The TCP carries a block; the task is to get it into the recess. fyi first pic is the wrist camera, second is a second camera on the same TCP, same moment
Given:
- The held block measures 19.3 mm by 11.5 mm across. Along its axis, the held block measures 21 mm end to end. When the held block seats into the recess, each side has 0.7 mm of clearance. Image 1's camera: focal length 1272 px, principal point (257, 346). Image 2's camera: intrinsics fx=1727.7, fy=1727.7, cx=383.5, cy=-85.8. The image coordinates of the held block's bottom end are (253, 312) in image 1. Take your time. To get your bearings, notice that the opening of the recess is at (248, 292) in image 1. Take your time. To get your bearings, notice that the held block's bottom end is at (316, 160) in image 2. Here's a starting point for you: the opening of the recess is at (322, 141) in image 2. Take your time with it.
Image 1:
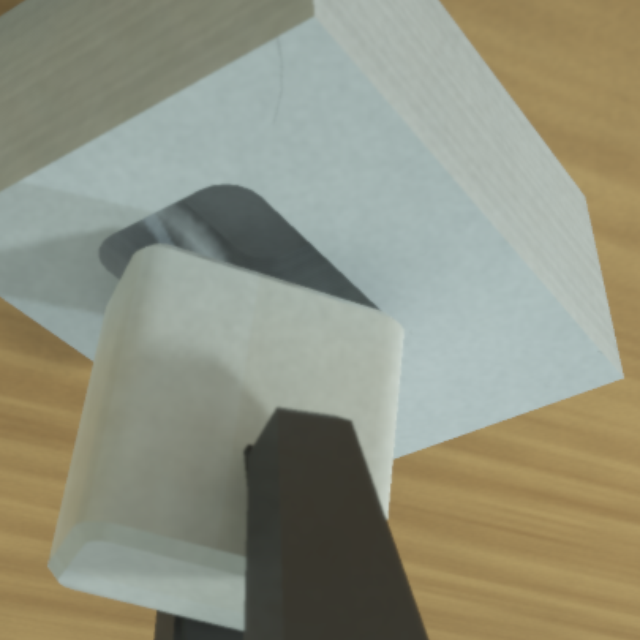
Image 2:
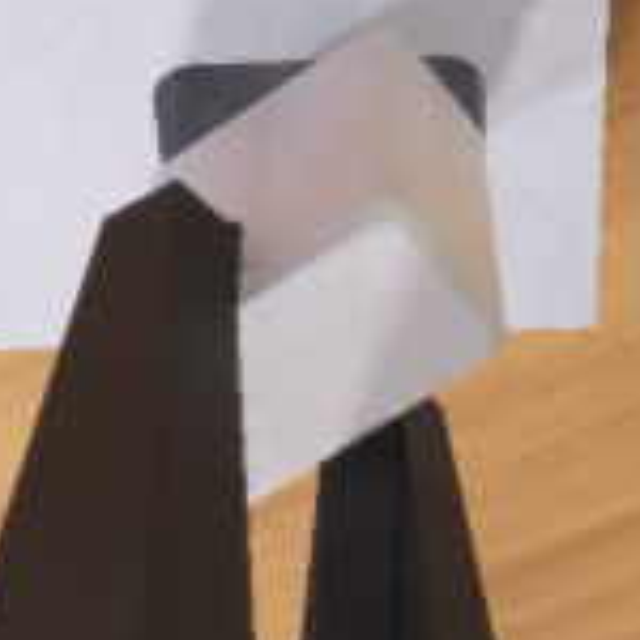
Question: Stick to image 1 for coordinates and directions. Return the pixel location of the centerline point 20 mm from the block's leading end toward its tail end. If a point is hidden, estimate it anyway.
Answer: (210, 586)
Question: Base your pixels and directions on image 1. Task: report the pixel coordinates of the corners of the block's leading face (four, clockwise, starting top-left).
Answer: (152, 239), (398, 316), (341, 375), (115, 308)
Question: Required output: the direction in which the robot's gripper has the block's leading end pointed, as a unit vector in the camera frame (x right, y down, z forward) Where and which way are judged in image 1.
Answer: [0.13, -0.86, 0.50]
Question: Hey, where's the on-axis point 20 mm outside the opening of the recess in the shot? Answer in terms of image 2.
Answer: (316, 384)
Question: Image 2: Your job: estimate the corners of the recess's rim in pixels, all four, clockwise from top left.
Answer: (147, 66), (486, 53), (487, 212), (169, 224)
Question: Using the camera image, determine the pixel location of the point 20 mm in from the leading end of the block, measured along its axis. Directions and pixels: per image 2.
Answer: (305, 359)
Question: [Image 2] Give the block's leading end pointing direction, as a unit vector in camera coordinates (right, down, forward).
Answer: [-0.01, -0.38, 0.92]
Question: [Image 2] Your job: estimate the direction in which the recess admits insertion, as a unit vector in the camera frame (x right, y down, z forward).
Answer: [-0.01, -0.53, 0.85]
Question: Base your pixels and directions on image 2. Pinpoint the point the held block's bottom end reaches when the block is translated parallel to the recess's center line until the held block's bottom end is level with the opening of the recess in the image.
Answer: (316, 143)
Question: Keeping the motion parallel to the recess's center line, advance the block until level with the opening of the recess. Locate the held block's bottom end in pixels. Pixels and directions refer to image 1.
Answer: (253, 294)
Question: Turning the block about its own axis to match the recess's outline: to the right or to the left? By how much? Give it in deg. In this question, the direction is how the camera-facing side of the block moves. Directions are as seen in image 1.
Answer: Right, 34°
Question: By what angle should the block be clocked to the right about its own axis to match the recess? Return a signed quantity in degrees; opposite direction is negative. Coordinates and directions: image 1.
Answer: 34
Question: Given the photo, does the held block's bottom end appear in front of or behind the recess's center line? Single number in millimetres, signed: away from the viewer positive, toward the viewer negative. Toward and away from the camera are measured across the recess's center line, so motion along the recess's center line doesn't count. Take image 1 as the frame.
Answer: 0.2
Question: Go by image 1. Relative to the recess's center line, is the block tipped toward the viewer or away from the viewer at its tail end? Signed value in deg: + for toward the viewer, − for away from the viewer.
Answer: -6
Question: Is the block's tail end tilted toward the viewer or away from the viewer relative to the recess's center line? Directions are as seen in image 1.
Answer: Away
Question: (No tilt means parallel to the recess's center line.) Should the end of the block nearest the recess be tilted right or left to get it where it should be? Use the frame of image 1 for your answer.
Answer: left
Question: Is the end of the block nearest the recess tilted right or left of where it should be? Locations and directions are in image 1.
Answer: right
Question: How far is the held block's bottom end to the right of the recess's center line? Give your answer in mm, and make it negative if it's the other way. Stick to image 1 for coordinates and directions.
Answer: 0.4
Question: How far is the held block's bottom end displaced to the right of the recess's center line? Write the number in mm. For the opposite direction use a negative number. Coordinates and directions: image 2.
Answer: -0.4
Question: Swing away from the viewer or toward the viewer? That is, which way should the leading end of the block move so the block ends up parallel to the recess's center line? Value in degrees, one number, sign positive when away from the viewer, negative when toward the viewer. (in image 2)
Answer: -10
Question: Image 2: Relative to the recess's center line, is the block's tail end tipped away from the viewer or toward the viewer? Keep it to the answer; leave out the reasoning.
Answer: Toward
